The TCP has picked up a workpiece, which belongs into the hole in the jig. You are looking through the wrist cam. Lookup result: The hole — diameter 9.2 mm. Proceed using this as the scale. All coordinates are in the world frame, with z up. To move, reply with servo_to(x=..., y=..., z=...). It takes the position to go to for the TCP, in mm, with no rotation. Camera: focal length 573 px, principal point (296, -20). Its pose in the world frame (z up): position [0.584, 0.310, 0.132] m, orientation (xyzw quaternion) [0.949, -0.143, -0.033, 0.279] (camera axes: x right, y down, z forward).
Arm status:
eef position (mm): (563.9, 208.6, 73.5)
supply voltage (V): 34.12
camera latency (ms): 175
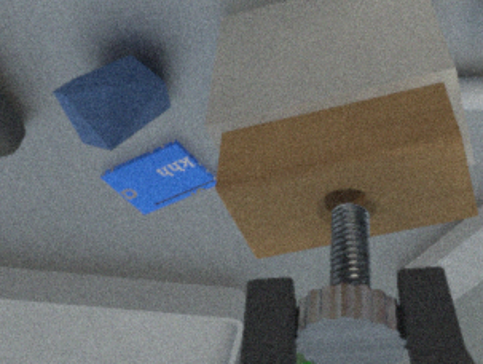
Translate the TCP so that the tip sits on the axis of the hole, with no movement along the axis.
servo_to(x=563.1, y=208.3, z=73.5)
